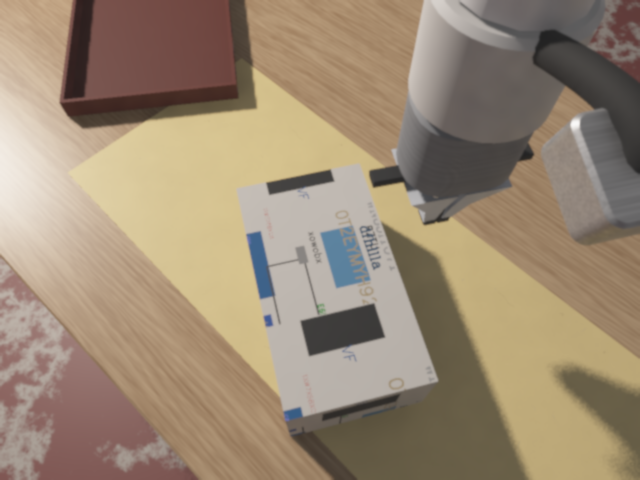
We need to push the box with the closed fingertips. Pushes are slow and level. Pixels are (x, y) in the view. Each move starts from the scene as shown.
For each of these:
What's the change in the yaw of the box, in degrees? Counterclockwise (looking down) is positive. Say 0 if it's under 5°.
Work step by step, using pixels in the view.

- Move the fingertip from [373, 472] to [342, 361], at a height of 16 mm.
Center of mass: [326, 292]
Looking along the push, its line passes 1 mm left of the center of mass.
That leaves almost no lever to turn it.
Answer: 0

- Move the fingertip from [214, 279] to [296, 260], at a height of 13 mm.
Center of mass: [326, 292]
Looking along the push, its line passes 42 mm left of the center of mass.
Pushing on the left turns it clockwise.
Answer: -25
